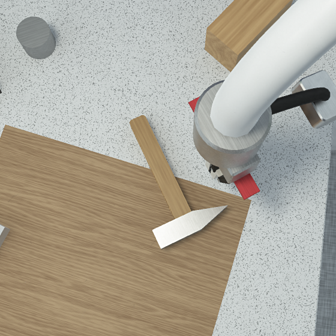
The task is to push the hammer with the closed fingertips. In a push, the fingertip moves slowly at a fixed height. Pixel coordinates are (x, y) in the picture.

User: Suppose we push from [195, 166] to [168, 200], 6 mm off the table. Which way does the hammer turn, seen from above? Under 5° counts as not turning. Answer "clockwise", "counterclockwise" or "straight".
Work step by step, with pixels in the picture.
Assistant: In the picture, it goes mostly down.
The center of mass is at [183, 221].
The push's line passes left of the center of mass.
Pushing down, left of the center of mass, turns it counterclockwise.
Answer: counterclockwise
